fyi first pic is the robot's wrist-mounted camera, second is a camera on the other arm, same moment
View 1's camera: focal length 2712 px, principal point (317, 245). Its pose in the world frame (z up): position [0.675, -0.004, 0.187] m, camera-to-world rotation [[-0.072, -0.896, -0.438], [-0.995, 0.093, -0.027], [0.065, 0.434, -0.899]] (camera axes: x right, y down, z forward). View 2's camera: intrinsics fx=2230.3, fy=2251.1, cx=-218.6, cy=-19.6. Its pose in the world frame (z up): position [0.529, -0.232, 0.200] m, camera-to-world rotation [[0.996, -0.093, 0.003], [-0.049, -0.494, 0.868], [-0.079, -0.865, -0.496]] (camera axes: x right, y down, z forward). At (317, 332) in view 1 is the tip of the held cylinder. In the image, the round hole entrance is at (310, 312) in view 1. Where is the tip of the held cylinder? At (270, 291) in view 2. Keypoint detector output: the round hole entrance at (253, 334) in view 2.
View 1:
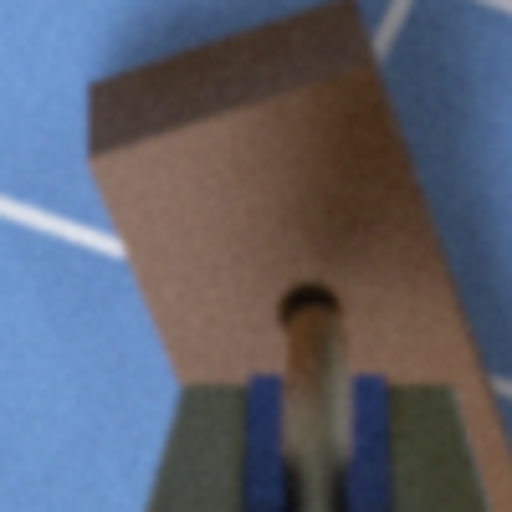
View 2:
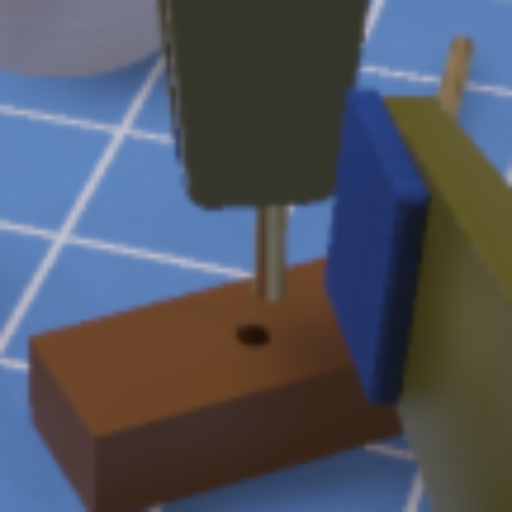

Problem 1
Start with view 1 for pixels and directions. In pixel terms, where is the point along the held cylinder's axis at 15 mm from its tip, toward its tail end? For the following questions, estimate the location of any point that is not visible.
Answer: (317, 442)
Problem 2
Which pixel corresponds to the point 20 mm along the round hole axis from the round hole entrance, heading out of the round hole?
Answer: (329, 452)
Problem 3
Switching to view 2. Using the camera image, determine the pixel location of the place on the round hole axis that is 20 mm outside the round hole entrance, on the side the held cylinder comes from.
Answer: (258, 206)
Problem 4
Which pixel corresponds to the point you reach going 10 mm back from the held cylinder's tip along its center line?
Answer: (271, 223)
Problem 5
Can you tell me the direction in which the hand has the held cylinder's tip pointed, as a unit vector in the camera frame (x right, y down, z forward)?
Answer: [0.08, 0.90, 0.44]
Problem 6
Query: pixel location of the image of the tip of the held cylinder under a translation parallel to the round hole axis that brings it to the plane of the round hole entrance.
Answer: (268, 333)
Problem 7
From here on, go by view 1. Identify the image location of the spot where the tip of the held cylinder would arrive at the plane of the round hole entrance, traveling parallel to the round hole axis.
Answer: (311, 288)
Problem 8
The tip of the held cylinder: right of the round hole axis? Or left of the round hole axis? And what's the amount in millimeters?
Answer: 0 mm
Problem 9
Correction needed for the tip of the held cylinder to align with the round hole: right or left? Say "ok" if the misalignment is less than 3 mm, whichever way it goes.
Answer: ok
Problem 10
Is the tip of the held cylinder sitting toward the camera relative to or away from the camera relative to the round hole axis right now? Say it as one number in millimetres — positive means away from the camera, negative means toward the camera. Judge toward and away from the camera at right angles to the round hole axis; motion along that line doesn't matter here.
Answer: -2
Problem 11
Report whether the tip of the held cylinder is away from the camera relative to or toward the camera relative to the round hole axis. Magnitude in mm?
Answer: 2 mm toward
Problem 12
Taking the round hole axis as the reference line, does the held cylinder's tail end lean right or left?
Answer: Left
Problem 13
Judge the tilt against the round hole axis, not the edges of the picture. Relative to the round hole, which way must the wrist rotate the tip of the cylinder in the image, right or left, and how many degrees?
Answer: Left, 4 degrees
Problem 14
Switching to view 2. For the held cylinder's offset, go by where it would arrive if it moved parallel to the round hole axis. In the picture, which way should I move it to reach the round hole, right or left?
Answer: left
